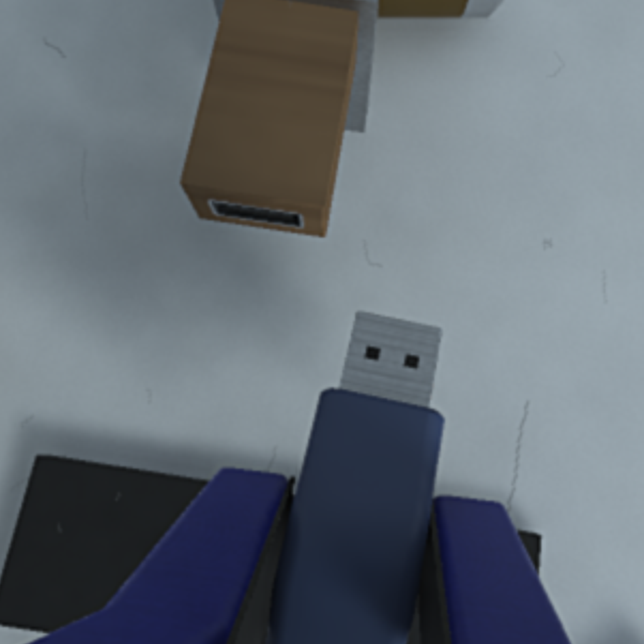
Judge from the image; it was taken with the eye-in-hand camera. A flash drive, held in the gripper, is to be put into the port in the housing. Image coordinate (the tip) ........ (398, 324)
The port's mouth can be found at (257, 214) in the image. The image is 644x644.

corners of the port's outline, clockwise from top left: (210, 200), (299, 214), (301, 226), (217, 213)
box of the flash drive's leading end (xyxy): [356, 309, 443, 338]
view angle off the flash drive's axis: 68°
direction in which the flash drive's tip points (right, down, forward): [0.20, -0.89, 0.41]
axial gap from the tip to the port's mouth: 12 mm
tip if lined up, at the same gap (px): (240, 295)
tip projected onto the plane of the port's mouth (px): (409, 244)
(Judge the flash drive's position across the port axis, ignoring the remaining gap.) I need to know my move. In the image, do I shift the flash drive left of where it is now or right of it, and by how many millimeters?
Left of it, 22 mm
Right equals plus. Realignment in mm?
-22 mm
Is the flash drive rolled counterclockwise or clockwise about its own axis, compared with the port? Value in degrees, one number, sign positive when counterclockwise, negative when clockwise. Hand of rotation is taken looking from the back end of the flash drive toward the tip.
3
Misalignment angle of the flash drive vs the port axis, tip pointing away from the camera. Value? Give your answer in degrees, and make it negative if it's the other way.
9
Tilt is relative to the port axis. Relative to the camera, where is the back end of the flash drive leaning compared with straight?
Toward the camera
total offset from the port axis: 22 mm
